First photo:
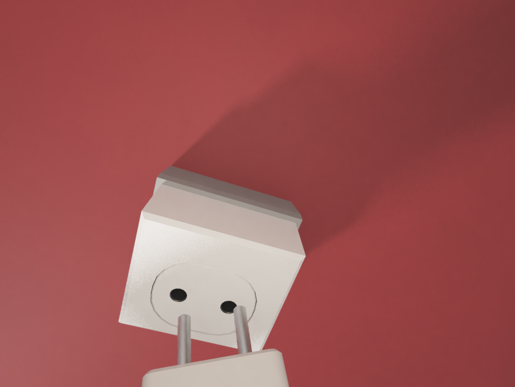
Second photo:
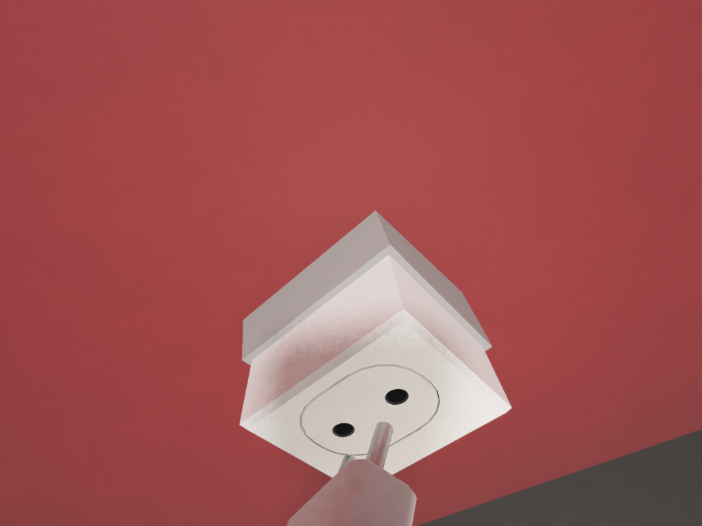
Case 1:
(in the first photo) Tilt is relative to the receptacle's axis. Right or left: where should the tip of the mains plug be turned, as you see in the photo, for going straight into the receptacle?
right
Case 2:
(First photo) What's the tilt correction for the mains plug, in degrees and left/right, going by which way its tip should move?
12° right
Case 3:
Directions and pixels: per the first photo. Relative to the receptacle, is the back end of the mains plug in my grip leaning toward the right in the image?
Yes
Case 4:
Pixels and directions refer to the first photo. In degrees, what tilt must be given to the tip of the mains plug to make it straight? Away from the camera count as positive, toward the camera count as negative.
+18°
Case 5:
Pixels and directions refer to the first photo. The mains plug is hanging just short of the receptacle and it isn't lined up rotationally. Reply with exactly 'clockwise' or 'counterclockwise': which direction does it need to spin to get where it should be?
clockwise
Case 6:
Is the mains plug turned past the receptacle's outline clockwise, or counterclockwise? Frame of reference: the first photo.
counterclockwise
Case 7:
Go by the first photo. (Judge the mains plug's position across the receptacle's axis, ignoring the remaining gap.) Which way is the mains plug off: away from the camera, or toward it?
toward
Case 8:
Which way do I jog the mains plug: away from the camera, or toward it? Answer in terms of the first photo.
away
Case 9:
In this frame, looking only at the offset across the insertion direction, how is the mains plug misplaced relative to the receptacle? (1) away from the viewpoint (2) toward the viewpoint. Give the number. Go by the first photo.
2
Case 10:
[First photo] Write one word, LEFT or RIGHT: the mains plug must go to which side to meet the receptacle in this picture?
LEFT
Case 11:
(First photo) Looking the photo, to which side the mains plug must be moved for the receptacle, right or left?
Left
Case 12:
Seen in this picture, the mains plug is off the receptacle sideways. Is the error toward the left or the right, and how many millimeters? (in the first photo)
Toward the right, 3.5 mm
